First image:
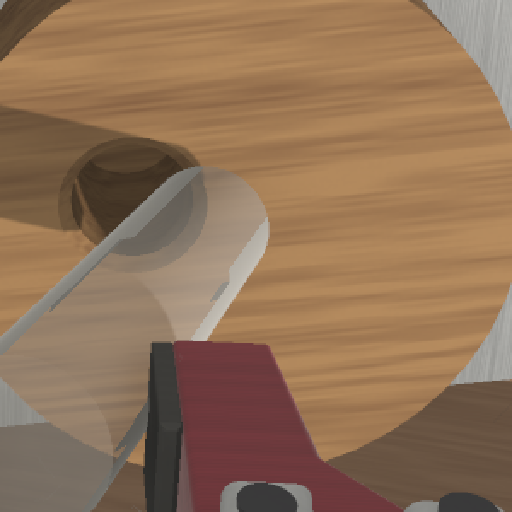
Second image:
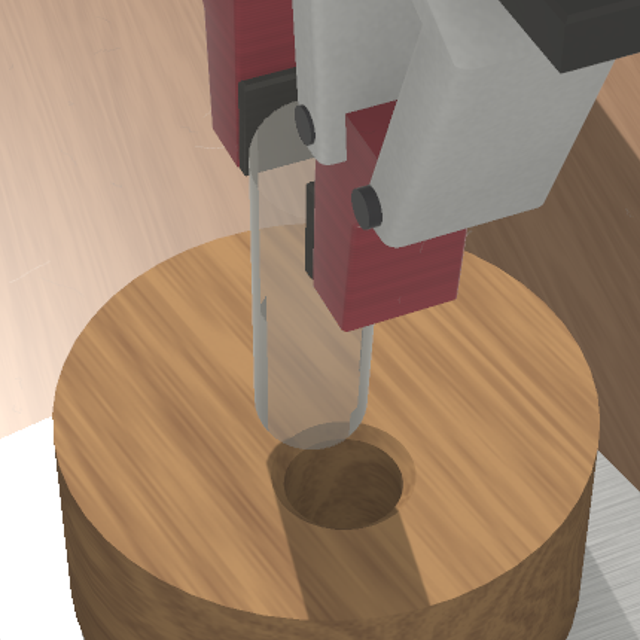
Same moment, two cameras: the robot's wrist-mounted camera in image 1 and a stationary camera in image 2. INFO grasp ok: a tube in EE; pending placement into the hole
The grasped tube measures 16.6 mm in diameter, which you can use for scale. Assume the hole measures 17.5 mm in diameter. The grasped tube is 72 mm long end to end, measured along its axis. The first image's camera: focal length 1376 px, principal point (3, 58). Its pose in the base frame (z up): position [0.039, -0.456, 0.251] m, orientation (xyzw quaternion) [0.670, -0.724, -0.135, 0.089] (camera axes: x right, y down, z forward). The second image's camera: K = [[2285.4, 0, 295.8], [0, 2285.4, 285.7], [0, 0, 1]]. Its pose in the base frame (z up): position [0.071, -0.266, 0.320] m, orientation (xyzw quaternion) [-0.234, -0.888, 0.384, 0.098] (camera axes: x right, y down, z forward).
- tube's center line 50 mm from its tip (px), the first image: (99, 354)
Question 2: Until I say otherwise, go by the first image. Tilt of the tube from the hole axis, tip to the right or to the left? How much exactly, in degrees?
right, 17°
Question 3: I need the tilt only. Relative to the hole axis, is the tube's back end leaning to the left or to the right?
left
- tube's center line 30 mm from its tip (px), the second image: (313, 311)
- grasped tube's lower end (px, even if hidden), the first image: (210, 223)
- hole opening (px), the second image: (343, 474)
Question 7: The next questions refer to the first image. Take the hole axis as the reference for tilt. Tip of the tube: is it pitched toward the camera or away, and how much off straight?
Away, 11°
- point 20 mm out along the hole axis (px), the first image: (138, 271)
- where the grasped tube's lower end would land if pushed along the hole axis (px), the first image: (206, 204)
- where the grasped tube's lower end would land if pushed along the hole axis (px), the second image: (310, 427)
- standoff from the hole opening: 6.0 mm
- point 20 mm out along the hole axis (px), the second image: (344, 378)
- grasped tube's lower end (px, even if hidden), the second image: (310, 400)
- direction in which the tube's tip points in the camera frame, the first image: [0.37, -0.16, 0.91]
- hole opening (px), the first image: (132, 206)
